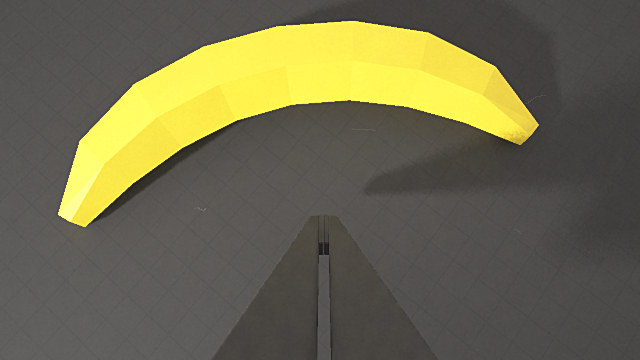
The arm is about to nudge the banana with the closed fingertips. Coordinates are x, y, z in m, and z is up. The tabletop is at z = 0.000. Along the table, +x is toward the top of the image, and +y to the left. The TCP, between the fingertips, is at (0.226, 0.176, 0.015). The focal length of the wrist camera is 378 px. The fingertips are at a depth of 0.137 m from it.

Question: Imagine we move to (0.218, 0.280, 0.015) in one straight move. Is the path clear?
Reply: Yes

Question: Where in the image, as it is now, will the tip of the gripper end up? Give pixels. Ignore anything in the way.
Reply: (35, 240)

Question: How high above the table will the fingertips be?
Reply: 0.015 m
